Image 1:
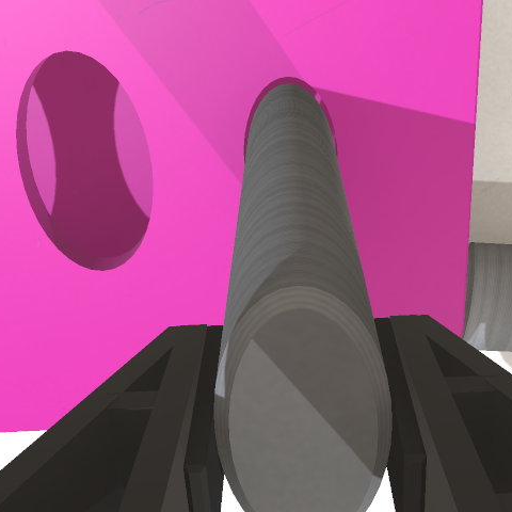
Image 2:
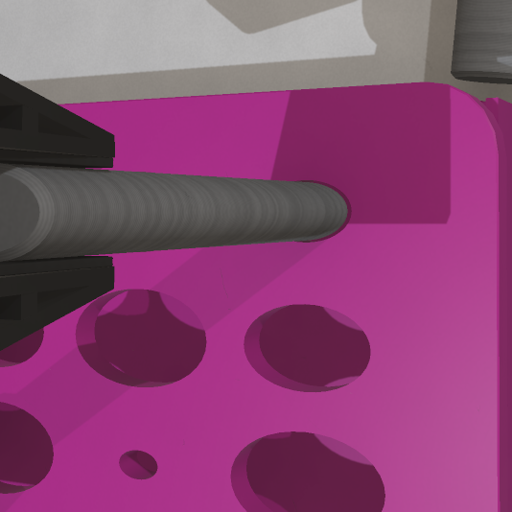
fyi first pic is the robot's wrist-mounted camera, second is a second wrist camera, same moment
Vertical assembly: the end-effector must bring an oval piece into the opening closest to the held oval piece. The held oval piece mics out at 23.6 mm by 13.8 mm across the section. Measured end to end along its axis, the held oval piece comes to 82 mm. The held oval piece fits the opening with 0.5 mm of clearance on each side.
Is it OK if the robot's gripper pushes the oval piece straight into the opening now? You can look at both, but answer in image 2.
Yes. It's lined up and straight, so push it straight in.
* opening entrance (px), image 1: x=290, y=158
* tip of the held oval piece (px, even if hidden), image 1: x=291, y=160
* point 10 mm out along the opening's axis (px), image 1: x=291, y=175
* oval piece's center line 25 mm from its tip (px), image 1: x=293, y=208
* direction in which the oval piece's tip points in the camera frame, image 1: [-0.03, -0.51, 0.86]
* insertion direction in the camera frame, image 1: [-0.03, -0.51, 0.86]
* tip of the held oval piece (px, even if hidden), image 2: x=305, y=211
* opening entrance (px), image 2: x=305, y=211
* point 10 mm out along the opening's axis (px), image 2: x=281, y=211
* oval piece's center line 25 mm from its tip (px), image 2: x=240, y=211
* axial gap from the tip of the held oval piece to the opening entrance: 0.2 mm
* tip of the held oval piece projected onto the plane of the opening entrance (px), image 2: x=306, y=211
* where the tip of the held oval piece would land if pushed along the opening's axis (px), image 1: x=291, y=160
